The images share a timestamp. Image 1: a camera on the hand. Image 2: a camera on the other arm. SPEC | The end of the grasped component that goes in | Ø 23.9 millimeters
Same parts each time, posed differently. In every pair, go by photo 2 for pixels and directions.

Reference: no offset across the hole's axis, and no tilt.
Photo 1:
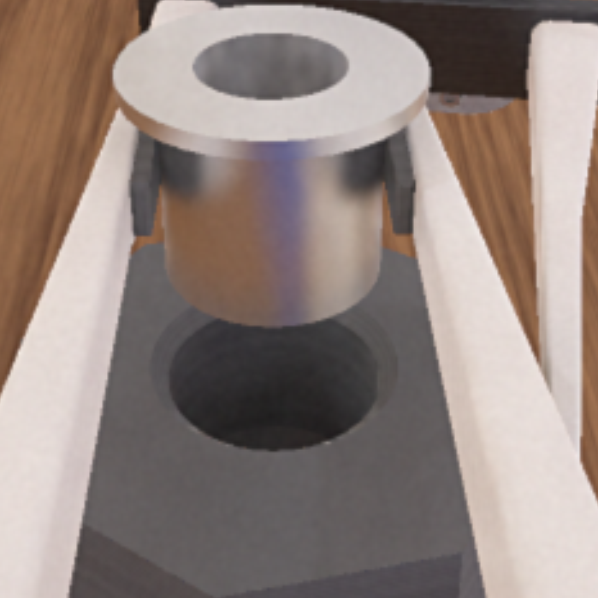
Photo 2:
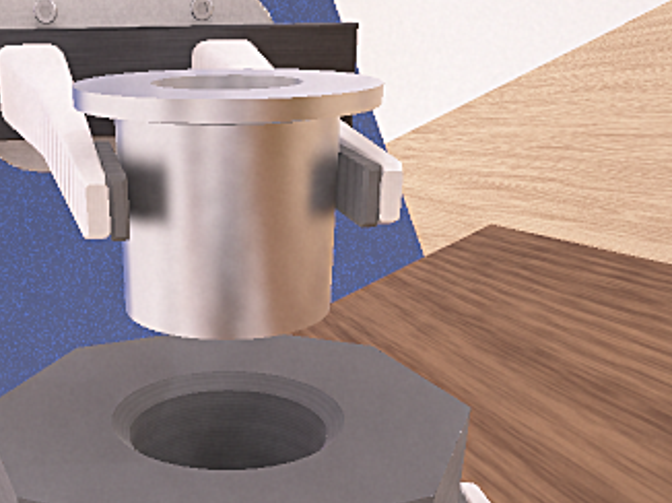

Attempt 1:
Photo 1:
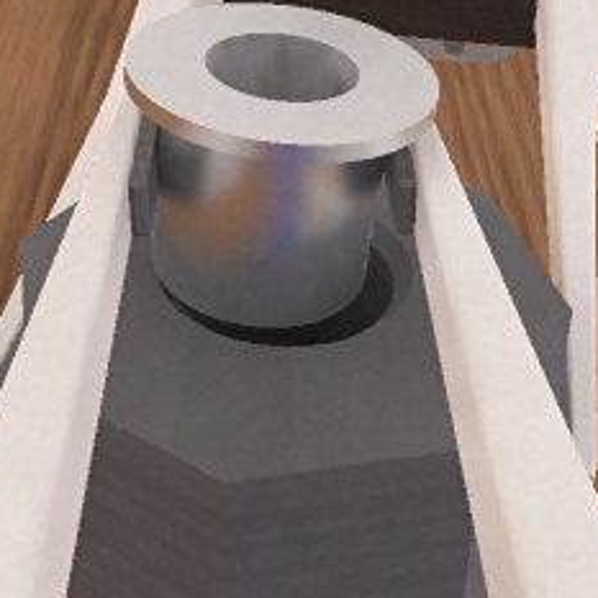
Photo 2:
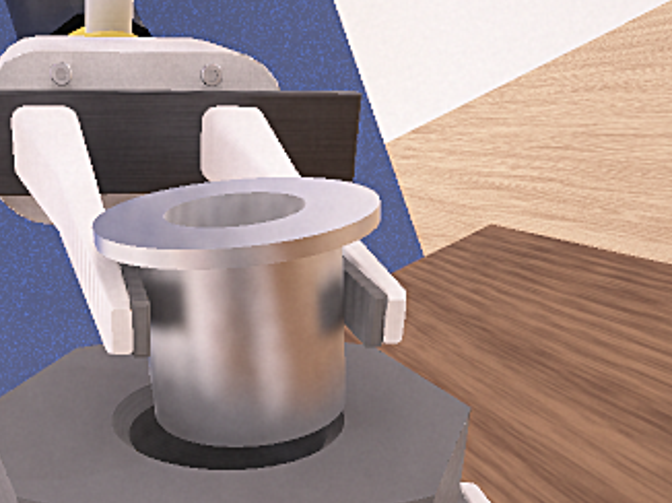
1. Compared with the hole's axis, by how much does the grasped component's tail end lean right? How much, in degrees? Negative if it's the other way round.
-5
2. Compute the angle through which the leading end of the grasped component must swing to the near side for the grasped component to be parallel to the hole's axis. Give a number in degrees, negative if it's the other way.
1
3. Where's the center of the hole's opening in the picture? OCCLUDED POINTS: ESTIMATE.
[227, 415]
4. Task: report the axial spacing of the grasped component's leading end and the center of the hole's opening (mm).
1

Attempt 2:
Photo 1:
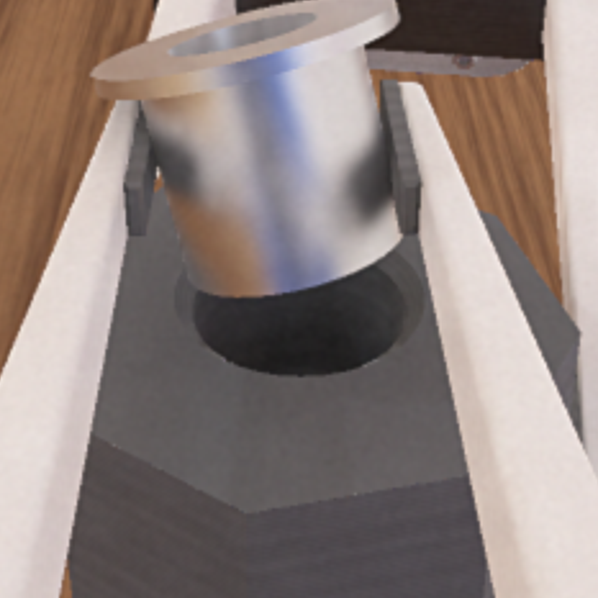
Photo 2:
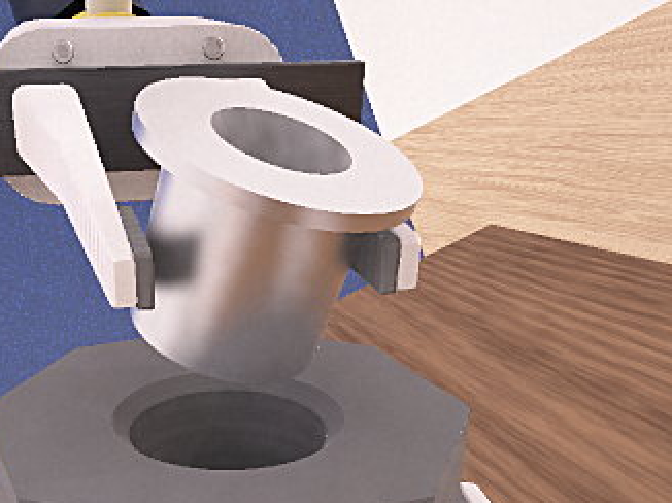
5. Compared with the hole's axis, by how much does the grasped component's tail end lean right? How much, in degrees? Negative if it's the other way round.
15
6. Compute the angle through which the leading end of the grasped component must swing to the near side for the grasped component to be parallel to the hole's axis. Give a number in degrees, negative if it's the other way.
12
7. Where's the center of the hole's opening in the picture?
[227, 415]
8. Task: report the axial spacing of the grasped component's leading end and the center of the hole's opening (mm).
10

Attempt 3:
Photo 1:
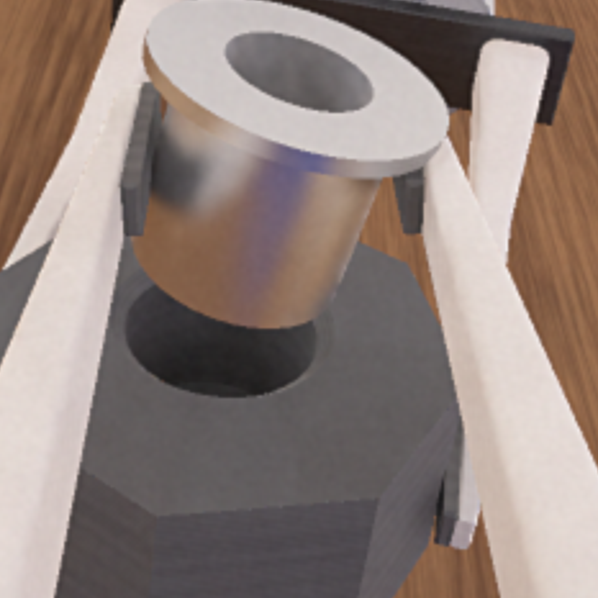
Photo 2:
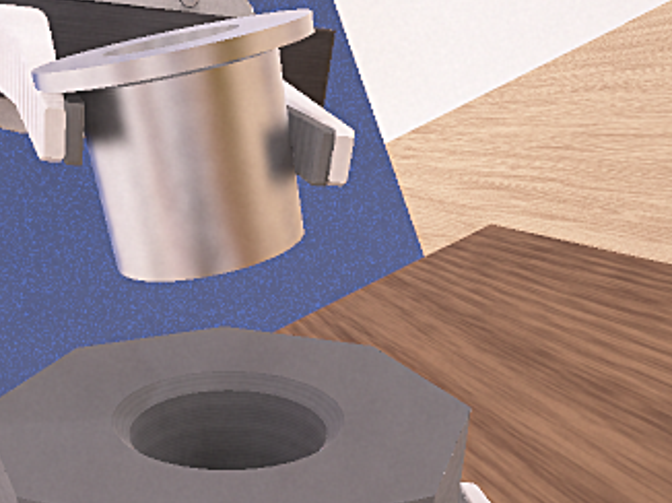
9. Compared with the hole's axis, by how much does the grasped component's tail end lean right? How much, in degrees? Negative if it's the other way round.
-10
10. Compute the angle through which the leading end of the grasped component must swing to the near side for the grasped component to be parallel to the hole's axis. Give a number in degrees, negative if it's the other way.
1
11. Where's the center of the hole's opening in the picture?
[227, 415]
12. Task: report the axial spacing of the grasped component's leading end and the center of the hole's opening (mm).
18

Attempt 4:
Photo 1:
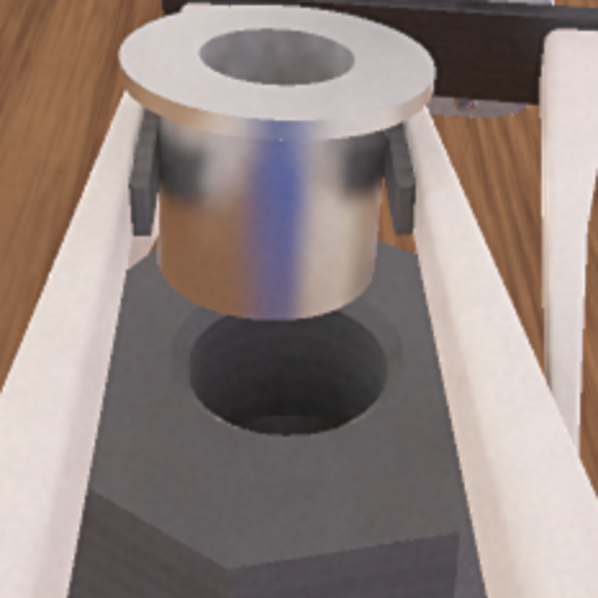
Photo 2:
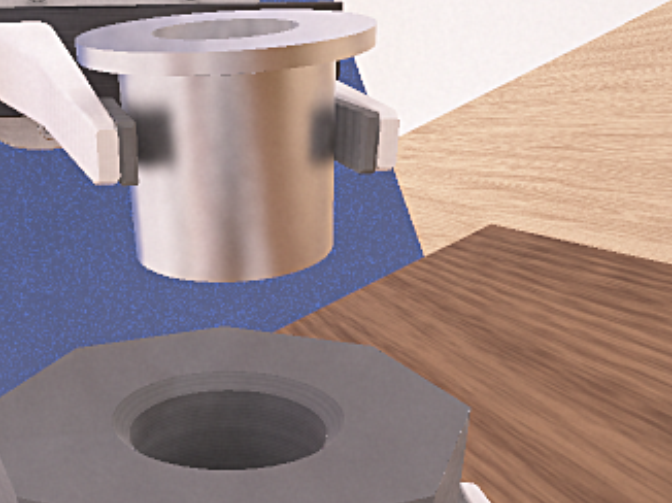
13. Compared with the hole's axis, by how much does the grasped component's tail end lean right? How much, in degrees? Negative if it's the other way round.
-2
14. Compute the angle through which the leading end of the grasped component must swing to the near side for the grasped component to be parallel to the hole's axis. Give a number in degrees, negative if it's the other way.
4
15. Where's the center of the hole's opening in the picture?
[227, 415]
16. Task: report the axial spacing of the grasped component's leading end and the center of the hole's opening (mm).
19

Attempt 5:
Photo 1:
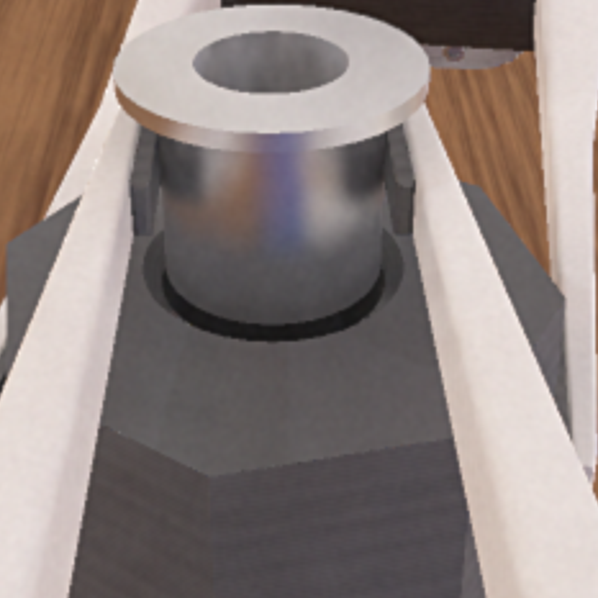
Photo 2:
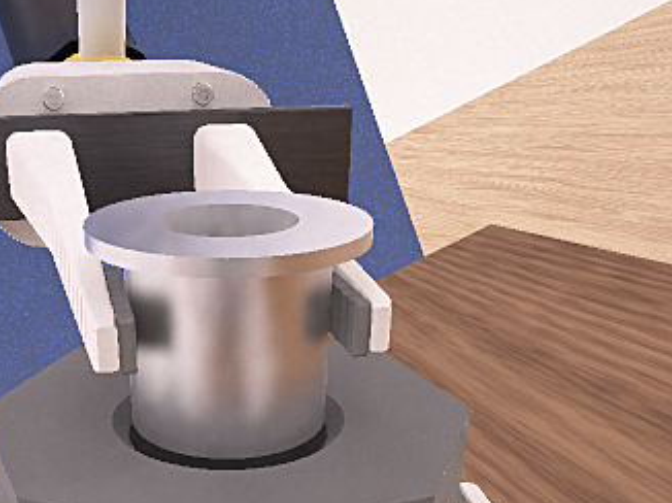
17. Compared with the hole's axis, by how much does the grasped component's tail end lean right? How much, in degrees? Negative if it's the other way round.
0
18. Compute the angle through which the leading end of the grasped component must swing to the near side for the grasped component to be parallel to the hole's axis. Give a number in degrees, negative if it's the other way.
0
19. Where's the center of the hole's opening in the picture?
[227, 415]
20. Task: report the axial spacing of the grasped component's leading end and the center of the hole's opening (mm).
0
